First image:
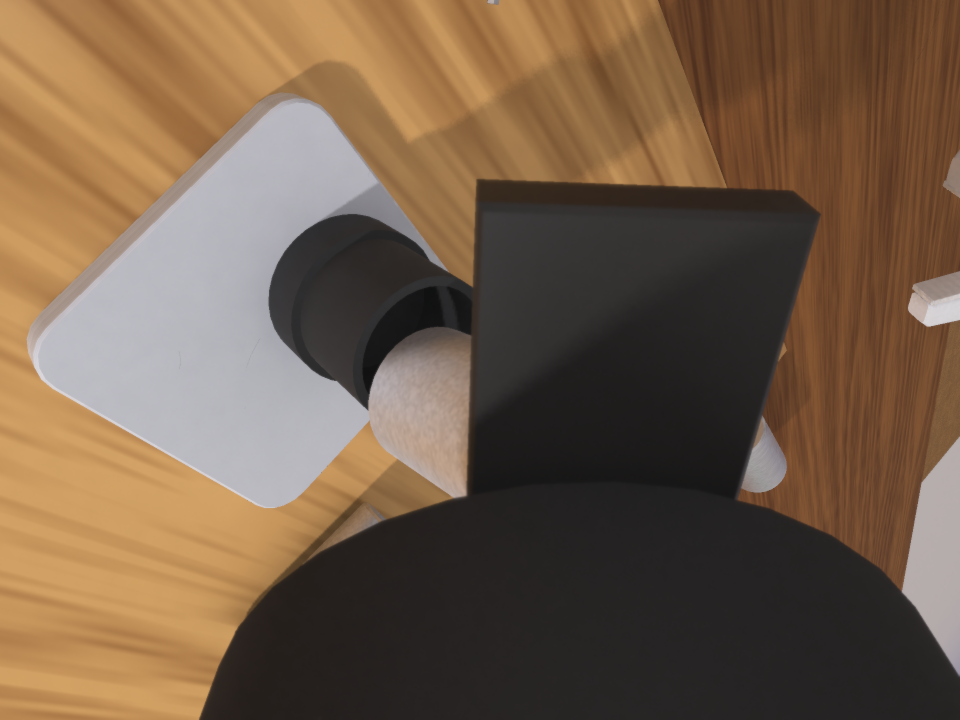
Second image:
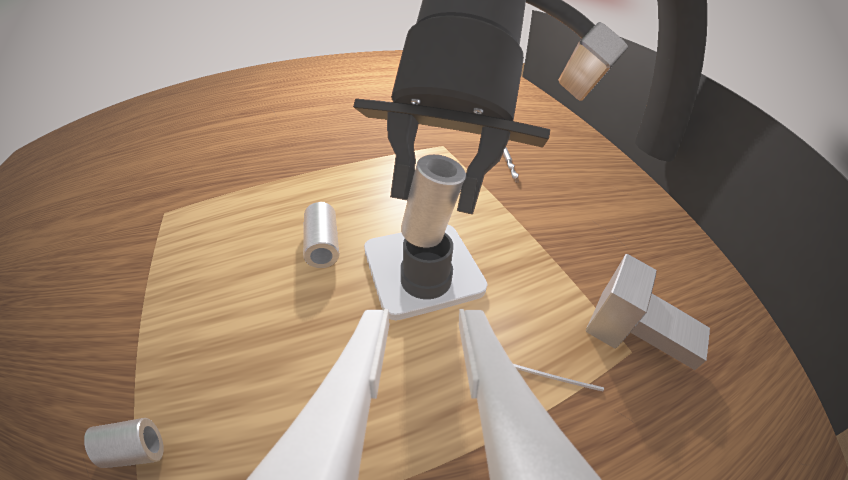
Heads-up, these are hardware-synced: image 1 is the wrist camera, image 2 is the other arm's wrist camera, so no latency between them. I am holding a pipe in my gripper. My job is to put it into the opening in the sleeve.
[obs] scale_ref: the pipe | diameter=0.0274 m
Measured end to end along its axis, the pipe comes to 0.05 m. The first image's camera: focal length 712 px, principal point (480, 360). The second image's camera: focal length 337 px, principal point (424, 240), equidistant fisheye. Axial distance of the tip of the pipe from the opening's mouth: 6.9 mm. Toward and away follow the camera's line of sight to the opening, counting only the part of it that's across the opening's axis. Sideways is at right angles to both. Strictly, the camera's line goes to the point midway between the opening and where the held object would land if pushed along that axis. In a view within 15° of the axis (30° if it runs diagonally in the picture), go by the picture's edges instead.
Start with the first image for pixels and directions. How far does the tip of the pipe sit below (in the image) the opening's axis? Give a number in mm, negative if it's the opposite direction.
+6.0
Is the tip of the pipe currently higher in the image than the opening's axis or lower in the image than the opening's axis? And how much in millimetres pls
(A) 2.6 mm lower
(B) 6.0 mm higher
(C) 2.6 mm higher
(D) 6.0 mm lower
D
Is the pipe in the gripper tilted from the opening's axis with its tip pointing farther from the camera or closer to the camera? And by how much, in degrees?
Farther, 8°
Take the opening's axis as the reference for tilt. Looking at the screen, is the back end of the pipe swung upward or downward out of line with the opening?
upward
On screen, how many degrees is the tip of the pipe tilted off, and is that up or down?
8°, down
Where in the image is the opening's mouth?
(424, 352)
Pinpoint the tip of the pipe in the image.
(430, 395)
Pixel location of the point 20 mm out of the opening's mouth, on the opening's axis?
(485, 398)
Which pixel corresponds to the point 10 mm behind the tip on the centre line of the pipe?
(460, 410)
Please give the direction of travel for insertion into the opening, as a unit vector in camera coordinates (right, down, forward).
[-0.61, -0.43, 0.67]
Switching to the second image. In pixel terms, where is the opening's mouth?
(428, 244)
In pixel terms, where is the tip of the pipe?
(422, 231)
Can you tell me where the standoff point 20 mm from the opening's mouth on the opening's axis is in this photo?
(429, 220)
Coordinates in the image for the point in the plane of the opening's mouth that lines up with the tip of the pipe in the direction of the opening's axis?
(421, 239)
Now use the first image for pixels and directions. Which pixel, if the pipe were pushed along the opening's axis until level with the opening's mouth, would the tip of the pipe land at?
(411, 379)
